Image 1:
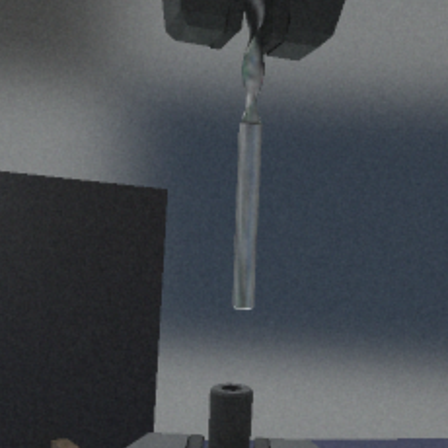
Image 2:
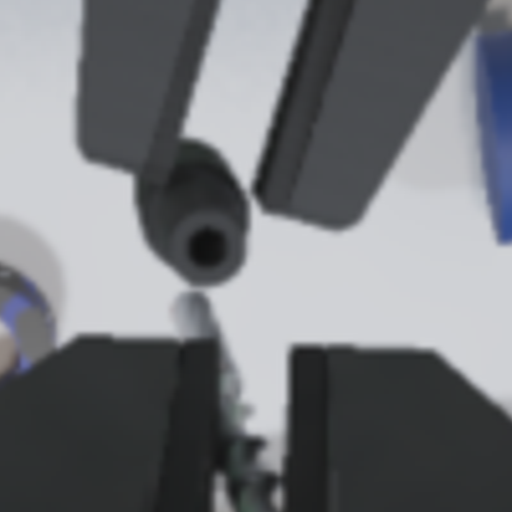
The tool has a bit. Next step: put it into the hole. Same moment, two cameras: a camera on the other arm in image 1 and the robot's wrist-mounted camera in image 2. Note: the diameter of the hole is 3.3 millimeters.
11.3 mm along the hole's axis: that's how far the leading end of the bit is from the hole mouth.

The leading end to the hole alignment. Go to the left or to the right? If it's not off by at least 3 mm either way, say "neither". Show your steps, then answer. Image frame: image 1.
Leading end at [243, 308], hole at [231, 388]
Gap along the axis ≈ 11.3 mm
Pushed straight in, it lands at [239, 383]
Its miss has a component of 7.0 px to the right
Scale that way ≈ 6.64 px/mm
Offset = 7.0 / 6.64 = 1.1 mm
=> neither

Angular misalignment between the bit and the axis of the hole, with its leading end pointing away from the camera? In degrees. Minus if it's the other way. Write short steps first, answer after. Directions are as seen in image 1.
If it were straight, the bit would be seen about 80° from end-on
It's seen about 80° from end-on
Its rear end leans 80 - 80 = 0°
=> 0

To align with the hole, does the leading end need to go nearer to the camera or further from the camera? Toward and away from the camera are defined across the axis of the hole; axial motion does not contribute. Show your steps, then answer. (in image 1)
Leading end at [243, 308], hole at [231, 388]
Gap along the axis ≈ 11.3 mm
Pushed straight in, it lands at [239, 383]
Its miss has a component of 5.3 px further from the camera
Scale that way ≈ 1.73 px/mm
Offset = 5.3 / 1.73 = 3.1 mm
=> Nearer

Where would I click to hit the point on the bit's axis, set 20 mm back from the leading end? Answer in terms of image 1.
[249, 161]

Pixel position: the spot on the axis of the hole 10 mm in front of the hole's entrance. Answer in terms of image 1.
[235, 320]

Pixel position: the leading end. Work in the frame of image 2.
[191, 310]

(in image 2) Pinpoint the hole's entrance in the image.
[207, 247]

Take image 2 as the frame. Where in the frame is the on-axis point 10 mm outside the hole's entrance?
[216, 270]

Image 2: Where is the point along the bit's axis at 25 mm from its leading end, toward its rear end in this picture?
[218, 387]

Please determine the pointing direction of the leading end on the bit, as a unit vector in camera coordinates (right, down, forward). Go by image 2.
[-0.01, -0.25, 0.97]

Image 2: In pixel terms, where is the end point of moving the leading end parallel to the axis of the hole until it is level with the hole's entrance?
[182, 282]
